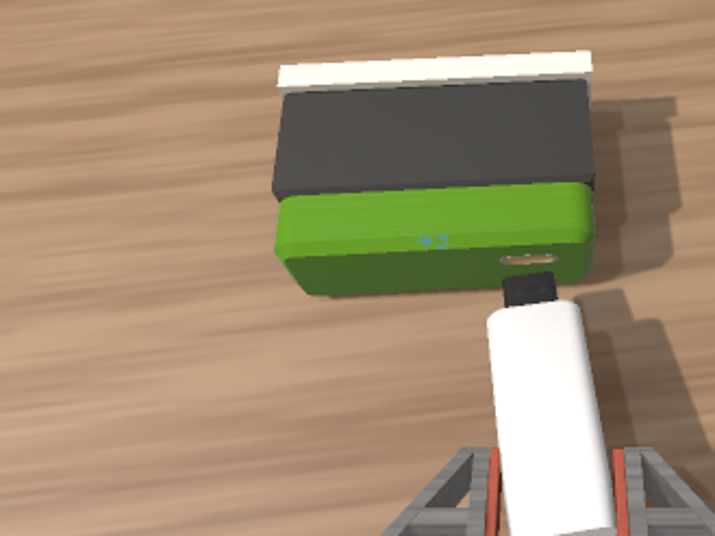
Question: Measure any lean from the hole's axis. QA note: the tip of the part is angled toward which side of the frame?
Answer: Left
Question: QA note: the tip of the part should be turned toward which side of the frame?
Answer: Right
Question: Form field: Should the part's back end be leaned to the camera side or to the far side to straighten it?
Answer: The back end should be leaned 13° to the far side.
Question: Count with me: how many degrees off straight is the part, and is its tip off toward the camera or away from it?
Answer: 13 degrees, away from the camera.
